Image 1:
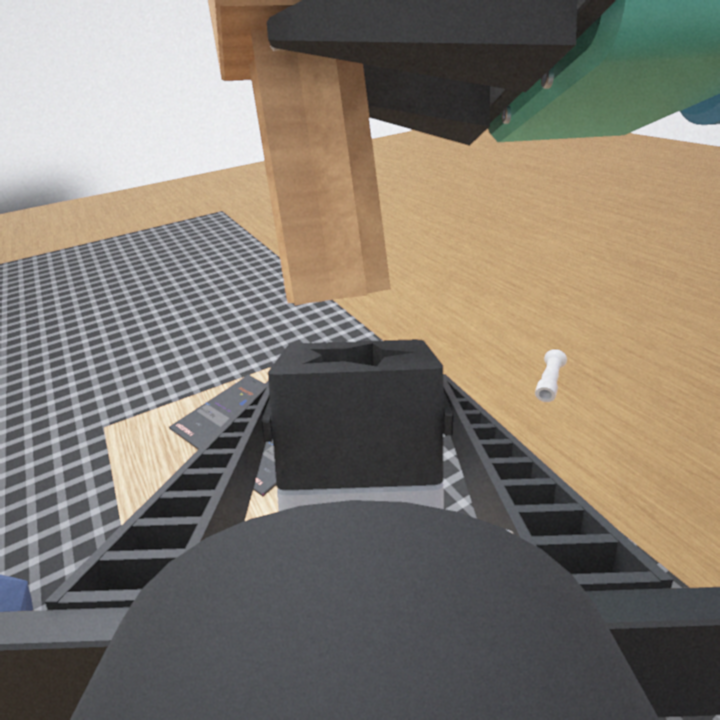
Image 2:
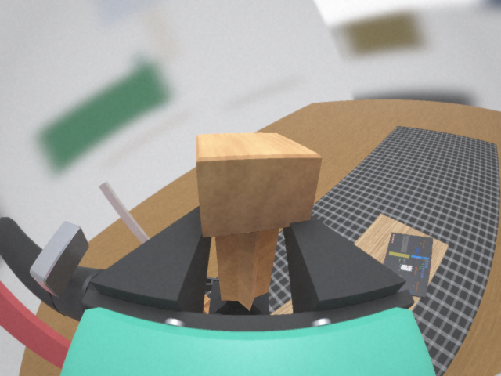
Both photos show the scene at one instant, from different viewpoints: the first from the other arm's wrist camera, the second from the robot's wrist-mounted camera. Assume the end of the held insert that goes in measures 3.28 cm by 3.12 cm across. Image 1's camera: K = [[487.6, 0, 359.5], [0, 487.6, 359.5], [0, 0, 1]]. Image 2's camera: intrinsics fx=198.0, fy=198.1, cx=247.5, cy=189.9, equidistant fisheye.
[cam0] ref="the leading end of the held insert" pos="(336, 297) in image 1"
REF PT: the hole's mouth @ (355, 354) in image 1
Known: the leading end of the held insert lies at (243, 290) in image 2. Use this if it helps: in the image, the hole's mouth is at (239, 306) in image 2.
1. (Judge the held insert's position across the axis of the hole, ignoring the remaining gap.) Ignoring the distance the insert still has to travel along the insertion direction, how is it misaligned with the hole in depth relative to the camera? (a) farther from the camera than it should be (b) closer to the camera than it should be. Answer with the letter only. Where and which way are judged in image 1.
a
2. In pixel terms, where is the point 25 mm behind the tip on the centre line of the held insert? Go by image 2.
(244, 267)
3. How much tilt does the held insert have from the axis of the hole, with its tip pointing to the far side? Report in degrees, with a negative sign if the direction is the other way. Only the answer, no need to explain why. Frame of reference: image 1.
-2
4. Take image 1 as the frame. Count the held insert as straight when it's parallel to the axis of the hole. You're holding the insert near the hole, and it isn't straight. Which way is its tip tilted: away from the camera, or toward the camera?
toward
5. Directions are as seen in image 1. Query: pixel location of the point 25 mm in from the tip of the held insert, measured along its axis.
(324, 212)
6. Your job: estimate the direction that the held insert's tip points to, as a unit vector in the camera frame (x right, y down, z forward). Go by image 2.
[-0.03, 0.90, 0.44]
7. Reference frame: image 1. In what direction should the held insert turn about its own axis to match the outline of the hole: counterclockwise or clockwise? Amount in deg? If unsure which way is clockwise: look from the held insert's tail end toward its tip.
14° clockwise
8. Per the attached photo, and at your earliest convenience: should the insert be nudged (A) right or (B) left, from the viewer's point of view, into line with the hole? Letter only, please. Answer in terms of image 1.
A
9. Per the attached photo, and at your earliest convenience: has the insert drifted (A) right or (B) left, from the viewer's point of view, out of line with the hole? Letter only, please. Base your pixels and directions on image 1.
B
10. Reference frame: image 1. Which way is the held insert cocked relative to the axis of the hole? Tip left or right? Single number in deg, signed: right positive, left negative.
6
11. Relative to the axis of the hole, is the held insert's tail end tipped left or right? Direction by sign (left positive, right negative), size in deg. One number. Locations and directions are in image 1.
6
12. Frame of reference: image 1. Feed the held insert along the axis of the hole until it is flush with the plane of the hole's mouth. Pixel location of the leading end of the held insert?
(339, 352)
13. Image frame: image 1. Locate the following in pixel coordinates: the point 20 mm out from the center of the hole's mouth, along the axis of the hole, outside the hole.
(353, 287)
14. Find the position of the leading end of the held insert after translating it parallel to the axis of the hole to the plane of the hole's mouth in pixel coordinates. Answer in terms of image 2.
(243, 300)
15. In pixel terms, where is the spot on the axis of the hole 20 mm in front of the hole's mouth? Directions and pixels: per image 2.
(237, 294)
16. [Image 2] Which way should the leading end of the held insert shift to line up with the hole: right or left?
left
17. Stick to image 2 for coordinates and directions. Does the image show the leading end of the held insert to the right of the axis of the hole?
yes
